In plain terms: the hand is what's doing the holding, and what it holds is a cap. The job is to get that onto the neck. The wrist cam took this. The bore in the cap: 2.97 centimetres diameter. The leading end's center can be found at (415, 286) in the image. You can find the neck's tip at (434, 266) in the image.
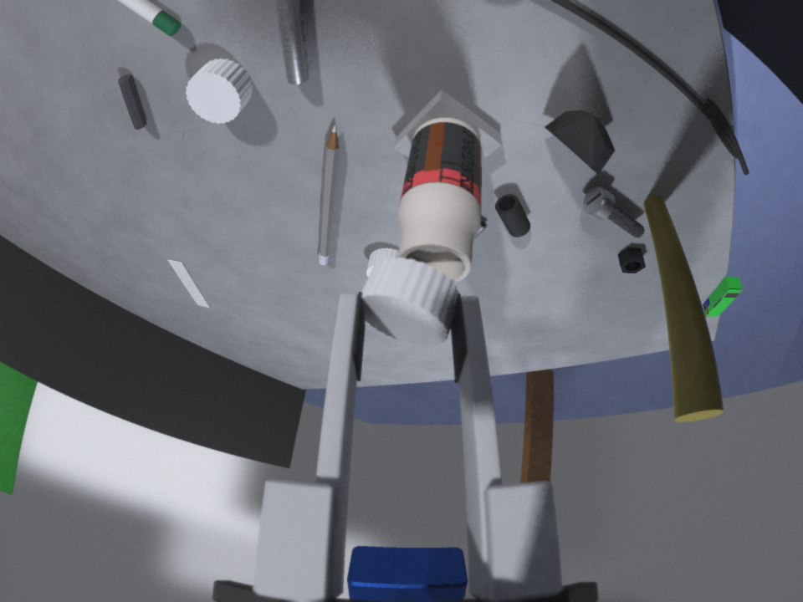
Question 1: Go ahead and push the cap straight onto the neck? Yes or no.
No. Swing the cap's rear end 11° right, pivoting on its leading end. Move the cap 6.1 mm right and 2.8 mm to the far side. Then push it straight on.
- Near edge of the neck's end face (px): (437, 245)
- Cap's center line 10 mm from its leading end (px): (406, 309)
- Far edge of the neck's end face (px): (431, 284)
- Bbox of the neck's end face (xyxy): [398, 244, 469, 284]
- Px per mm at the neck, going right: 2.6
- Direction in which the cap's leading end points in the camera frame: [0.33, -0.83, 0.45]
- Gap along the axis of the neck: 11.8 mm
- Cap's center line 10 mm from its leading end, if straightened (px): (411, 311)
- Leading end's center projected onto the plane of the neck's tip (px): (418, 260)
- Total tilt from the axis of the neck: 11°
